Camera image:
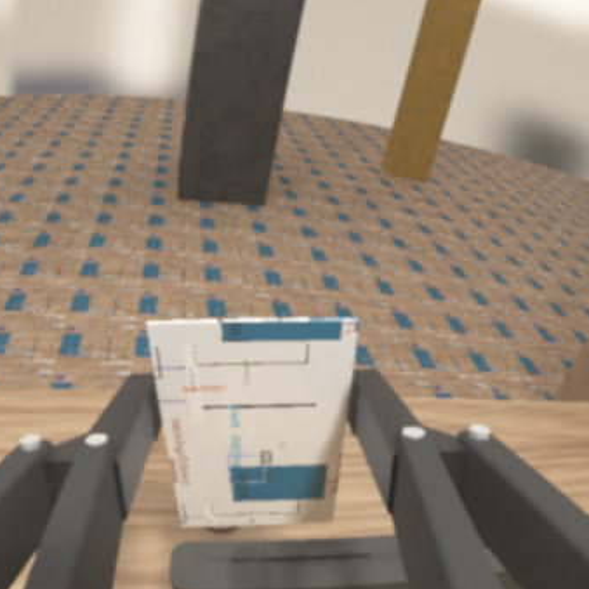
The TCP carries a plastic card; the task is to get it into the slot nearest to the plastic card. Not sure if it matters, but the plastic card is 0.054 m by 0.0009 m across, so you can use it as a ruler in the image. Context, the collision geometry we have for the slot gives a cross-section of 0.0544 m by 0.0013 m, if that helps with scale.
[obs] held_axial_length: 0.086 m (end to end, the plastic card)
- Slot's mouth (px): (301, 558)
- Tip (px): (257, 524)
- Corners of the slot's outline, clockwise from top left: (233, 558), (367, 553), (368, 556), (233, 561)
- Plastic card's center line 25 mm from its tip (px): (256, 479)
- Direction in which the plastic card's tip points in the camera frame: [-0.03, 0.75, 0.66]
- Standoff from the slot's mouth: 21.1 mm
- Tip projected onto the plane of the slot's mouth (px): (258, 555)
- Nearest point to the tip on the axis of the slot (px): (304, 527)

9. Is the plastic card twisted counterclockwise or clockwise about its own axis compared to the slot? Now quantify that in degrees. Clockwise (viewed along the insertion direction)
0°

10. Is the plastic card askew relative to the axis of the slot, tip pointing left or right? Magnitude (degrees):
1° right
